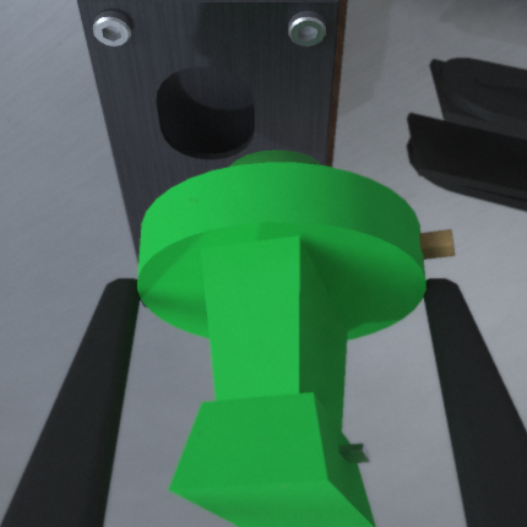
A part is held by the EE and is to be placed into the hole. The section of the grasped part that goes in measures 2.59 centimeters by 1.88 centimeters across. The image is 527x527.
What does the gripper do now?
Swing the part's tail end 8.1° to the near side, pivoting on its tip. Twist it 14.8° clockwise, as seen from its tail end. Shift the part 14 mm left and 5 mm to the far side. Then guide it straight in.
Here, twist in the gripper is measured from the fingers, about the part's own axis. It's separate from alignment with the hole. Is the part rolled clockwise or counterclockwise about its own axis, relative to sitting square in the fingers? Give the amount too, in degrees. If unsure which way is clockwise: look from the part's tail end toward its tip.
Counterclockwise, 14.8°
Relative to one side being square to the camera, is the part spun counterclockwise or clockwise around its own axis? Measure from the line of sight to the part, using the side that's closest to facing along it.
Counterclockwise
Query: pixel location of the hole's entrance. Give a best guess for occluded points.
(206, 116)
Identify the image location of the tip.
(280, 188)
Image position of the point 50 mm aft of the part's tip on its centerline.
(285, 471)
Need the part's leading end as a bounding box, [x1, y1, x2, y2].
[225, 150, 333, 220]
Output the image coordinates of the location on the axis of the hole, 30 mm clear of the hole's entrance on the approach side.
(198, 237)
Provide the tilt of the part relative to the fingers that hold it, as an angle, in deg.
20.4°
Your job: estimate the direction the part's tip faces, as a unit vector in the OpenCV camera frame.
[-0.01, -0.88, 0.47]
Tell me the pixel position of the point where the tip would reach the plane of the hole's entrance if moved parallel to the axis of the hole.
(279, 99)
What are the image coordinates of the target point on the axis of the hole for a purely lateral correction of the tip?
(201, 203)
